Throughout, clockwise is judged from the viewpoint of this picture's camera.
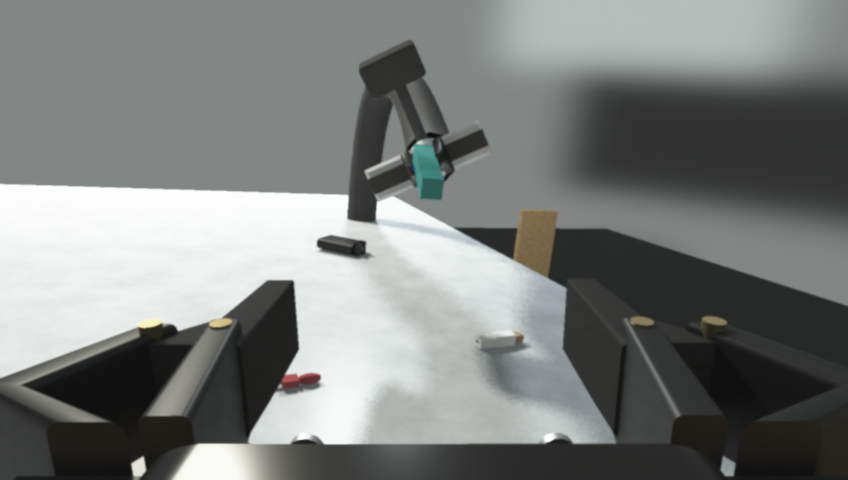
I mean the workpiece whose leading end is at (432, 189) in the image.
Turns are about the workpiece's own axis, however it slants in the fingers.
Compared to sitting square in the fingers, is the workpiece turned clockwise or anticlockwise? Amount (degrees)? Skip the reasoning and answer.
clockwise, 29°
